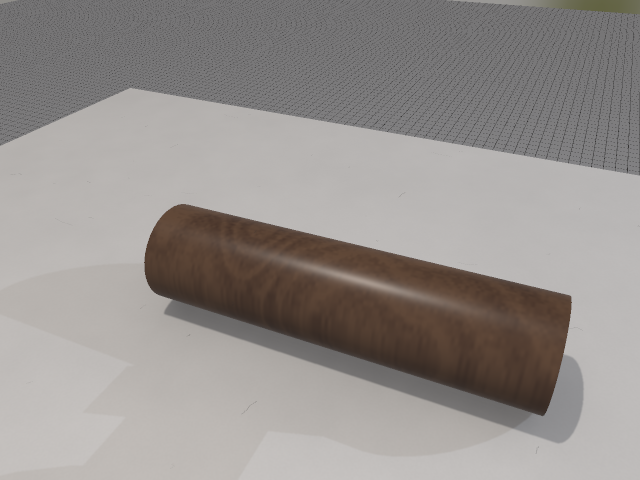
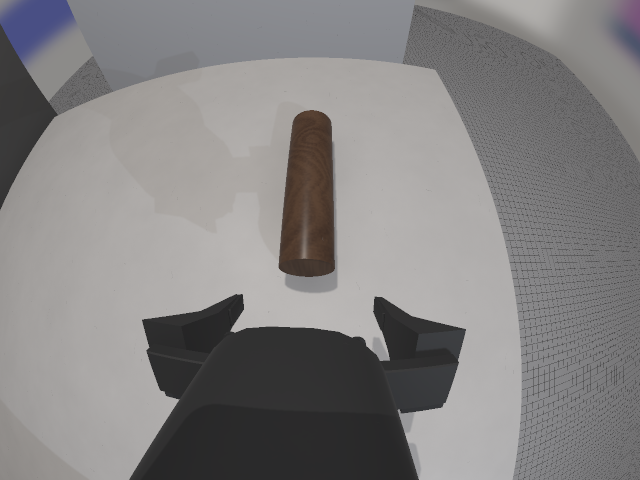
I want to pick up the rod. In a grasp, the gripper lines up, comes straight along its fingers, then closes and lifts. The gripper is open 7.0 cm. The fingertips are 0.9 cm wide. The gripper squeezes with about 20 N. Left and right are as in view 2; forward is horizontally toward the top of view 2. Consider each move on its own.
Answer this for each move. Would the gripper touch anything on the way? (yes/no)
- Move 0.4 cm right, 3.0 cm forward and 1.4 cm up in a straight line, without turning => no
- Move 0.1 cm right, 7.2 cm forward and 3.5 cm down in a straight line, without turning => no
